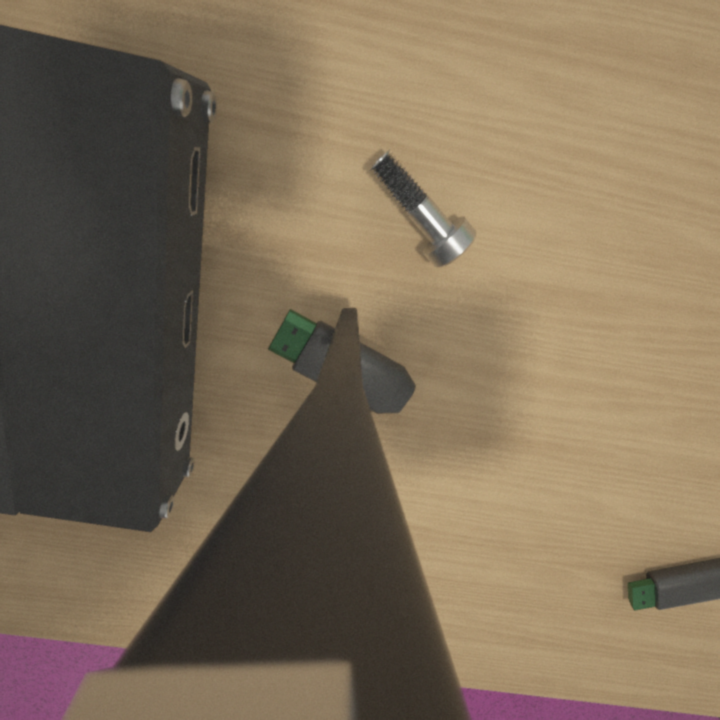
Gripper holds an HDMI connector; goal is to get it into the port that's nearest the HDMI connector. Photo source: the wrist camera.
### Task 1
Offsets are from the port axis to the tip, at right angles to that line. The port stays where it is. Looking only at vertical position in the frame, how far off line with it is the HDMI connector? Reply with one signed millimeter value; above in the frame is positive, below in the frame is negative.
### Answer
+2 mm
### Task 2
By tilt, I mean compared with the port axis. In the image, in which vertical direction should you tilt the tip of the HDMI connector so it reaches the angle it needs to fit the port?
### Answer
Down
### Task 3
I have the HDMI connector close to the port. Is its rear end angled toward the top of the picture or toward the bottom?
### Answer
Bottom
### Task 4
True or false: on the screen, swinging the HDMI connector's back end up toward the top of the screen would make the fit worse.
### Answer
False
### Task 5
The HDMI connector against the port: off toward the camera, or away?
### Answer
away
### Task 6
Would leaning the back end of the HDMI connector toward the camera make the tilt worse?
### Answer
No
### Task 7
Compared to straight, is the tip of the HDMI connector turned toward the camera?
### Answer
Yes
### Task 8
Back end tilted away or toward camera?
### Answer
away
